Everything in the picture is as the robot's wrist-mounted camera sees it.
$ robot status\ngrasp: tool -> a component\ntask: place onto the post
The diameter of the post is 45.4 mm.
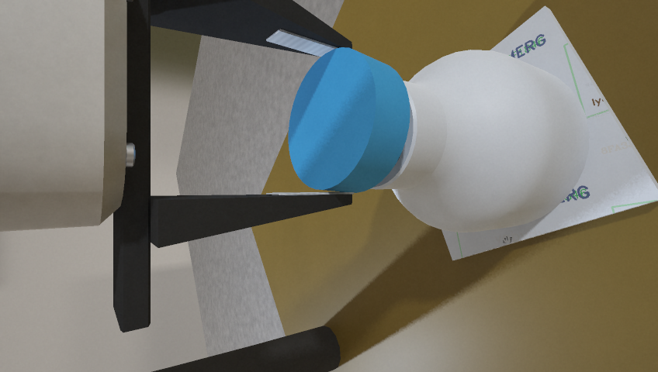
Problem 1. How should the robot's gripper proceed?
Tilt the component's rear end 5 deg down in the image and 2 deg away from the camera, pivoting on its leading end. Move the component 1.5 mm down in the image and 0.9 mm away from the camera. Then slide it straight on.
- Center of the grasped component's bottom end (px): (358, 128)
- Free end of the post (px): (372, 133)
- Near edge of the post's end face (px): (412, 138)
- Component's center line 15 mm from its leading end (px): (327, 120)
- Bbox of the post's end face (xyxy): [340, 78, 413, 187]
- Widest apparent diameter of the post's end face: 109 px
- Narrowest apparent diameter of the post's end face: 72 px
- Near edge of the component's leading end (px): (408, 134)
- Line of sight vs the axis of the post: 49 deg
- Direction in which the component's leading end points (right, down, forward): [0.79, 0.08, 0.61]
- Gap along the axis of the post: 8.3 mm
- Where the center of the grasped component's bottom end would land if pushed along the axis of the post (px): (374, 130)
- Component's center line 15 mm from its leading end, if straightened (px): (326, 124)
